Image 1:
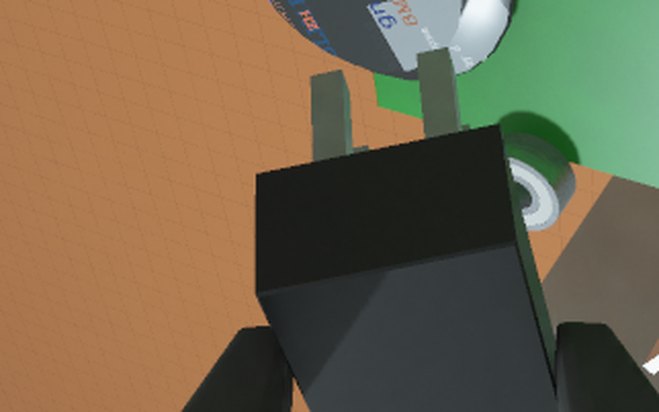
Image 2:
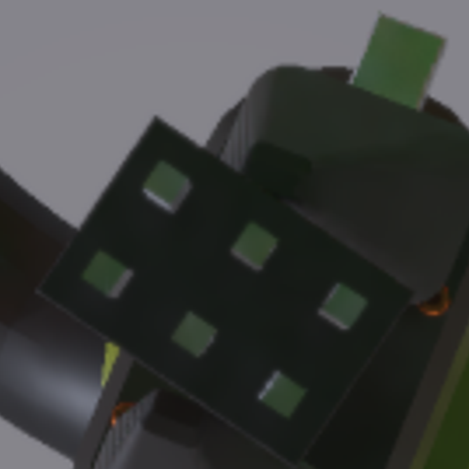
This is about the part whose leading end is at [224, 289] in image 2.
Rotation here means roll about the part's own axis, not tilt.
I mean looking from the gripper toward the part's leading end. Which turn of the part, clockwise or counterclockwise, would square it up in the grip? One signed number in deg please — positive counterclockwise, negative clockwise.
-12
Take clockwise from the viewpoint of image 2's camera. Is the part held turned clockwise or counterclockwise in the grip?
clockwise
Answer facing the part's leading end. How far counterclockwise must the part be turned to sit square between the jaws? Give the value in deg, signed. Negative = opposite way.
12
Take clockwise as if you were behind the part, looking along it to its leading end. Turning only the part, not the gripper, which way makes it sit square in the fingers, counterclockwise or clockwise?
clockwise
